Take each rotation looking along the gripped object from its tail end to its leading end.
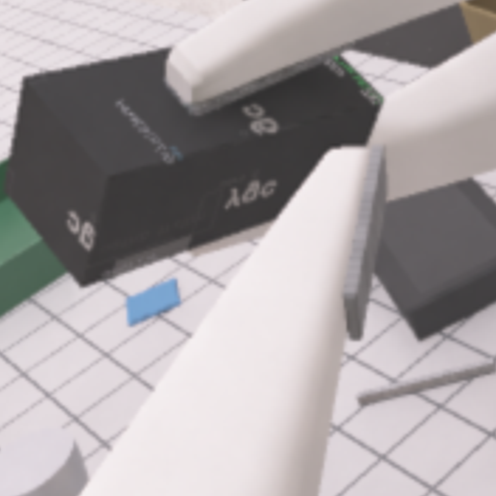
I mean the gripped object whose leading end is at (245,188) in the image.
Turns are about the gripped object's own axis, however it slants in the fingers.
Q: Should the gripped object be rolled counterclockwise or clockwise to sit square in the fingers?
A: clockwise
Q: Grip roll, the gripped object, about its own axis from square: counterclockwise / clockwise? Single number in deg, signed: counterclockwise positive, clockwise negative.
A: 12.8
